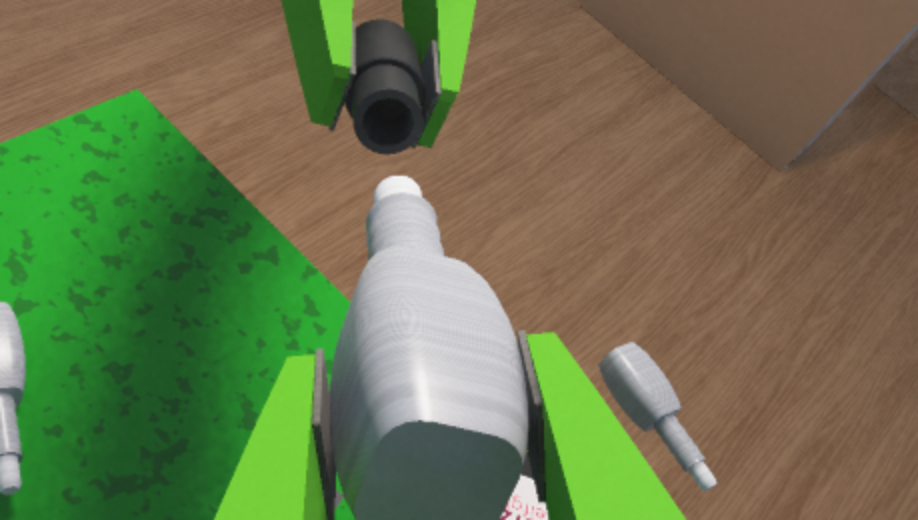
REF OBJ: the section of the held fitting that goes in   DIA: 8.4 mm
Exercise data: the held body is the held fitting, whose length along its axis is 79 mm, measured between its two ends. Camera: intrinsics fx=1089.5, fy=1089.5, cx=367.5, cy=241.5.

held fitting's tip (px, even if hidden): [397, 192]
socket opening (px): [388, 122]
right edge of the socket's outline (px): [412, 119]
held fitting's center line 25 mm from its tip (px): [406, 261]
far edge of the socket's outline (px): [391, 145]
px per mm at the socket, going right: 5.5
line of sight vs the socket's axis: 22°
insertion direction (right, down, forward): [-0.03, -0.47, 0.88]
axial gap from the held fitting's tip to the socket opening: 0.0079 m
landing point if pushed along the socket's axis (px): [394, 174]
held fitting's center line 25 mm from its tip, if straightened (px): [406, 259]
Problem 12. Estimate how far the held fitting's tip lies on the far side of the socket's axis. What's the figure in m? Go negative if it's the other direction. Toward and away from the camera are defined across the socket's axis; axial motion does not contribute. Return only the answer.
+0.0104
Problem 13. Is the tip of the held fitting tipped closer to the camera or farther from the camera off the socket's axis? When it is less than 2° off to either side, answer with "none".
none
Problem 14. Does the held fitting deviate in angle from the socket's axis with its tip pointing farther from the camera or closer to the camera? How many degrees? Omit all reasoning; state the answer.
1° closer
